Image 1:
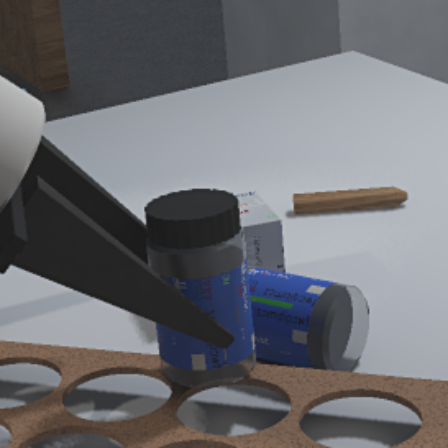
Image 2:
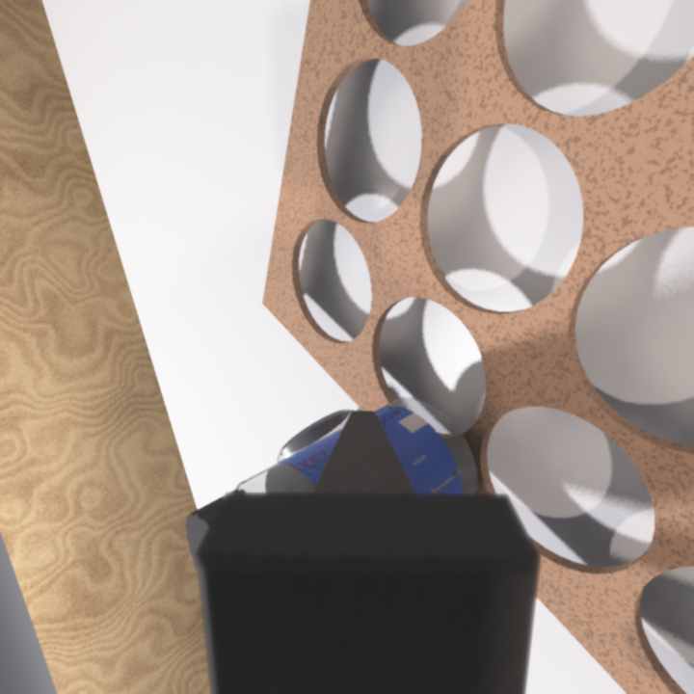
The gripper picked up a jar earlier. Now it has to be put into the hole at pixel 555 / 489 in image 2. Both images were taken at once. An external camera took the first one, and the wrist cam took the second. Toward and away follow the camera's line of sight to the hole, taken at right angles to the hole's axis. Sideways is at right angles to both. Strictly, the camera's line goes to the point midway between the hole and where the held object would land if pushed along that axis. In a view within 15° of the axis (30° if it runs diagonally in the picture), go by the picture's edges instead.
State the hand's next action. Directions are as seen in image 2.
Move the jar 28 mm down in the image and 28 mm closer to the camera. Then slide it straight in.
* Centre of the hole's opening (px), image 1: (116, 393)
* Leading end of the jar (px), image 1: (208, 368)
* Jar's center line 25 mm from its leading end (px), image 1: (202, 313)
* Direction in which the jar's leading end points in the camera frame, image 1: [0.15, 0.94, 0.31]
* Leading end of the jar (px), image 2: (428, 452)
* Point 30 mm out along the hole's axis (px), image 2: (489, 548)
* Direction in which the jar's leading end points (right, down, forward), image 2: [0.75, -0.30, 0.59]
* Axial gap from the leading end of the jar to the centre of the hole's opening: 4 mm
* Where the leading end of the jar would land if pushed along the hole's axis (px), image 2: (436, 448)
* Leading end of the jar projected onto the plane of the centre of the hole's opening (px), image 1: (209, 376)
